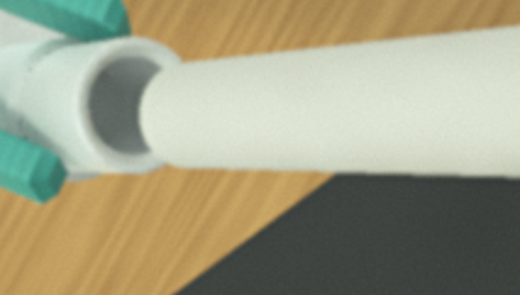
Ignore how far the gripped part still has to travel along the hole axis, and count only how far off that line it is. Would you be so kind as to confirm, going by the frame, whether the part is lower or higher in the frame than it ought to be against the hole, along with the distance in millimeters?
Lower, 2 mm

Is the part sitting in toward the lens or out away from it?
in
